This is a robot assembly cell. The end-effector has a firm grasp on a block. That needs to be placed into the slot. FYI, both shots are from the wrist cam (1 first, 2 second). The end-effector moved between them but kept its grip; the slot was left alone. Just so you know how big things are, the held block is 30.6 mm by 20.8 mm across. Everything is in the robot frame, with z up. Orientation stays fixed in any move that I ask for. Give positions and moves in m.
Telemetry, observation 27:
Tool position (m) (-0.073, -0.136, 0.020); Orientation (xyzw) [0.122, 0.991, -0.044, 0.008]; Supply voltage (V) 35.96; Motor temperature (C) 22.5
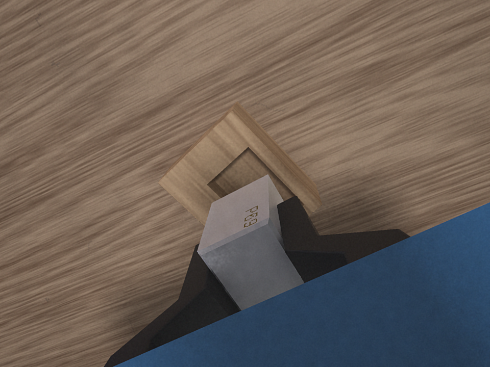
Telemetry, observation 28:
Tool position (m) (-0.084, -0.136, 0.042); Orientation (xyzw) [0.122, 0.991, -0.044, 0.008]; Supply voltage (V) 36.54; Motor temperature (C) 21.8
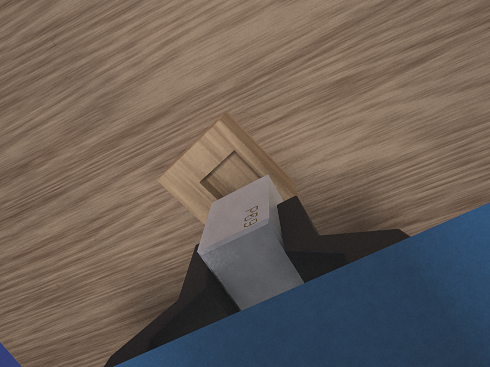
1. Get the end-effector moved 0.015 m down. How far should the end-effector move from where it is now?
(0.000, 0.000, -0.015)
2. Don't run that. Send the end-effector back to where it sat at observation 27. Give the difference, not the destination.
(0.011, 0.000, -0.022)
